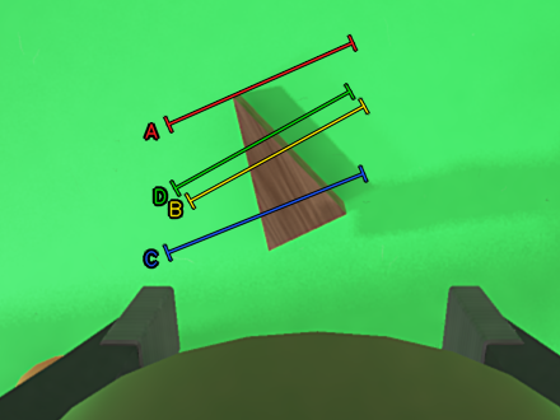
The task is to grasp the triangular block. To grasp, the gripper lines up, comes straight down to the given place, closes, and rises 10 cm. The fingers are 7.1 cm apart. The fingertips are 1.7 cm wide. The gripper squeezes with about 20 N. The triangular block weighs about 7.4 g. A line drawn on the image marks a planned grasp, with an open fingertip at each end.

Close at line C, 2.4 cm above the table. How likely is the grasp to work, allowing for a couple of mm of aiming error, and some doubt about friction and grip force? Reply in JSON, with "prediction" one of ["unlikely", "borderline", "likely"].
{"prediction": "unlikely"}
